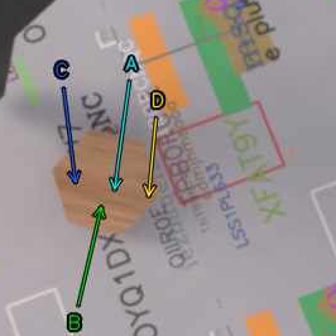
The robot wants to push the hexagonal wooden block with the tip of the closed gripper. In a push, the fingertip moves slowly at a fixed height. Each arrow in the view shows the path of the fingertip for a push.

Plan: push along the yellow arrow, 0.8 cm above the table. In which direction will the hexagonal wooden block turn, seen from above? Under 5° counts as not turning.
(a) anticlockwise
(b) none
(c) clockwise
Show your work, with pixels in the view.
The push goes from (156, 117) to (148, 195).
In the view, it goes mostly down.
The center of mass is at (106, 183).
The push's line passes right of the center of mass.
Pushing down, right of the center of mass, turns it clockwise.
Answer: c
